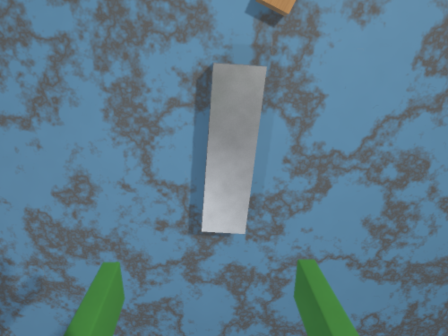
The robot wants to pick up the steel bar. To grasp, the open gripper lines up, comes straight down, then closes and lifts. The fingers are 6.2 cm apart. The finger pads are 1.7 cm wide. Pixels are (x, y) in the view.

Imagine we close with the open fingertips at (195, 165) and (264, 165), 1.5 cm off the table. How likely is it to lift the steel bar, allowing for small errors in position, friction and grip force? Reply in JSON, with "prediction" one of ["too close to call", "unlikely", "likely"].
{"prediction": "too close to call"}
